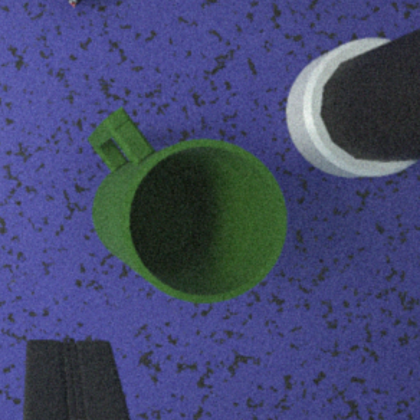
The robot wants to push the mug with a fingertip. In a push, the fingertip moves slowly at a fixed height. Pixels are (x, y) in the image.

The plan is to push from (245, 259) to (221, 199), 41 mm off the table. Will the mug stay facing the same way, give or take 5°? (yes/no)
no
